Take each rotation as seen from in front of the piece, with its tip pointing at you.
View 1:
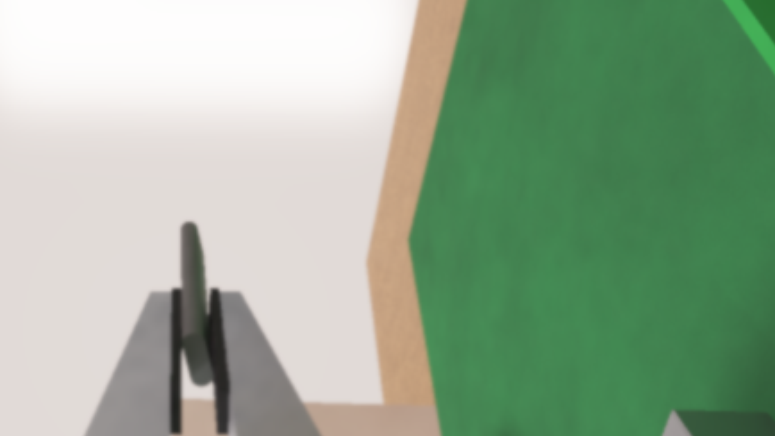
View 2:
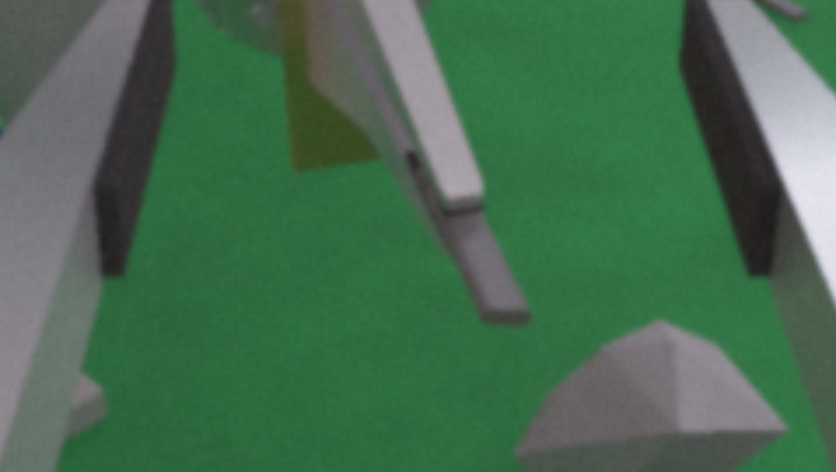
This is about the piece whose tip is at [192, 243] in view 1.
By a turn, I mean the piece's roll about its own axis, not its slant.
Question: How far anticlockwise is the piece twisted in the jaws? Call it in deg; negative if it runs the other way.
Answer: -13

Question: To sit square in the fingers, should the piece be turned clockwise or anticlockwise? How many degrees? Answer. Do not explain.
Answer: Anticlockwise, 13 degrees
